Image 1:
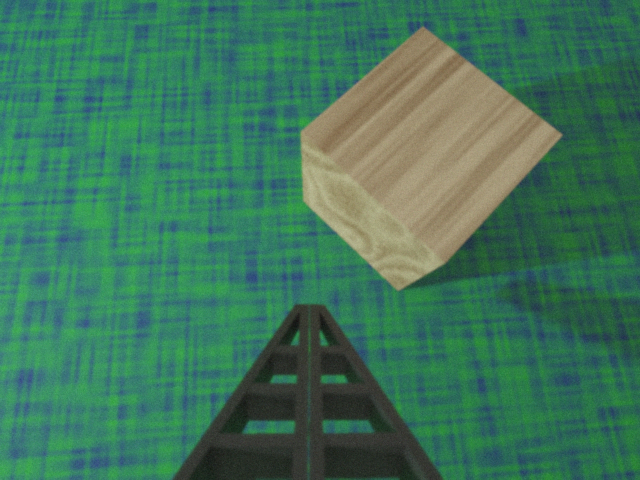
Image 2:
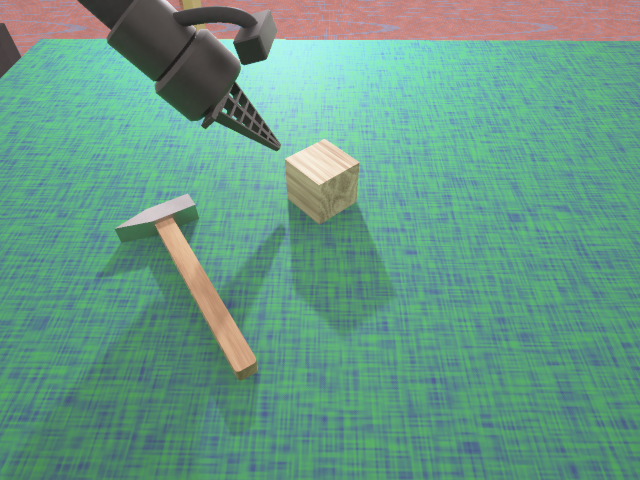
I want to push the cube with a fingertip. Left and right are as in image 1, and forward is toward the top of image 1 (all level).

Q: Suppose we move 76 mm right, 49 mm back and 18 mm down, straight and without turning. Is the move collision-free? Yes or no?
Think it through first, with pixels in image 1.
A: Path of the gripper's tip: [309, 312] to [546, 471]
Height above the table: 44 mm to 26 mm
Nothing is in the way.
Answer: Yes

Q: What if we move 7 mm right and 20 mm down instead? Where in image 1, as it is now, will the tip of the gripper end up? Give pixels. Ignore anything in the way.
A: [329, 316]

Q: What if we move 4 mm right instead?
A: [323, 312]
